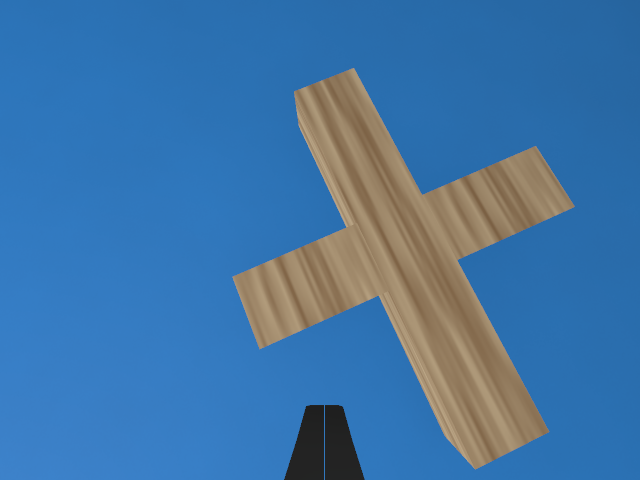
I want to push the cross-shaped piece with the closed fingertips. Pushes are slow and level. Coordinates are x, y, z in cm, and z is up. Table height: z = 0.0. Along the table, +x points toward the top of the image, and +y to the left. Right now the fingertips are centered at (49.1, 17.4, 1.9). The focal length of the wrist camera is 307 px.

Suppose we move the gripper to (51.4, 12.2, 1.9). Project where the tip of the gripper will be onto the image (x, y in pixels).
(477, 339)

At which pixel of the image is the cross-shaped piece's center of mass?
(398, 247)

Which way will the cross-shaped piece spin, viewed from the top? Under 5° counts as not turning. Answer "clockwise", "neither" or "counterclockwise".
counterclockwise
